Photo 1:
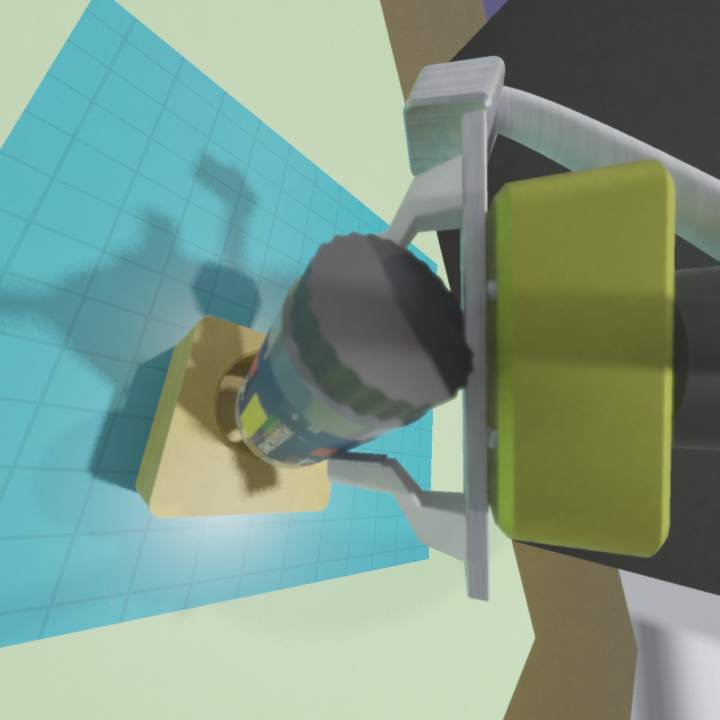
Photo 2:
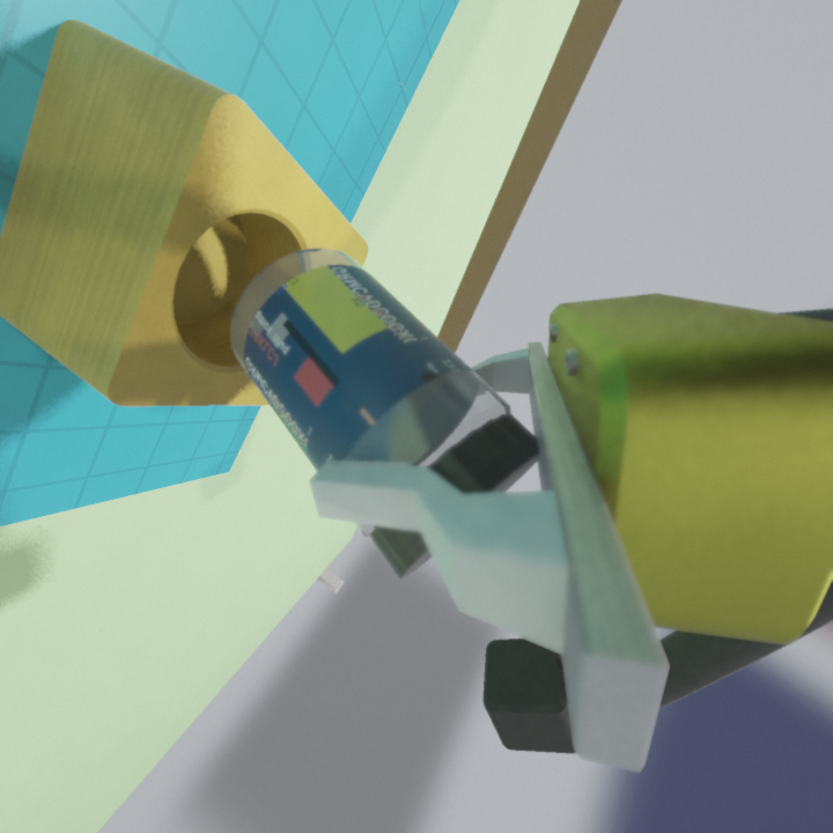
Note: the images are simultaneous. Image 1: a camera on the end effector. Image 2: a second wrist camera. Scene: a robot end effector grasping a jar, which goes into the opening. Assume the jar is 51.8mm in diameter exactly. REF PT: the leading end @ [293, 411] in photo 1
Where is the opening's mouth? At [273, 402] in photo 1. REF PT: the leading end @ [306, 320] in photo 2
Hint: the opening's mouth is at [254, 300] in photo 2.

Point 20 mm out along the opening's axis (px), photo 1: [292, 399]
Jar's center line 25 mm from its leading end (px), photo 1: [313, 393]
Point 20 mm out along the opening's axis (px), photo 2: [299, 328]
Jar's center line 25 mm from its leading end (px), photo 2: [347, 367]
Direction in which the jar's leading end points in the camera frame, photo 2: [-0.63, -0.70, 0.34]
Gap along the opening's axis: 17.5 mm
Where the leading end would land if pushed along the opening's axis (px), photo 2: [268, 296]
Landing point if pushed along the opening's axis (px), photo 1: [276, 413]

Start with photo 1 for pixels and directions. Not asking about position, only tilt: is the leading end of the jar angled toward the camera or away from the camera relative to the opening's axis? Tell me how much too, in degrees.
8.5° away

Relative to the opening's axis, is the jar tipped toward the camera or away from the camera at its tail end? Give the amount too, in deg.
8.5° toward

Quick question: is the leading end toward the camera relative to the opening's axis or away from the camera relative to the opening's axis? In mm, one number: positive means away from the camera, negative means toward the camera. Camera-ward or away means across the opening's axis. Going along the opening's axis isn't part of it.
+1.4

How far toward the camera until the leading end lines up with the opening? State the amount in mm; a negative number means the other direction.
+1.4

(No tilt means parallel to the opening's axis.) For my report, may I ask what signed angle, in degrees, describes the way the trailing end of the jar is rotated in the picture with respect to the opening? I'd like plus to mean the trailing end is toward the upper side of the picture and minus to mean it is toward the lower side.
+15.5°

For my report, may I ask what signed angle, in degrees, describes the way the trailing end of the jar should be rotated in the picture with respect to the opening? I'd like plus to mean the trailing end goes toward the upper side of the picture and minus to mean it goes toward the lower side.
-15.5°

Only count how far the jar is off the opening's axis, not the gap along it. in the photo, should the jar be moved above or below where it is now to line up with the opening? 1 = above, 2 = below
1
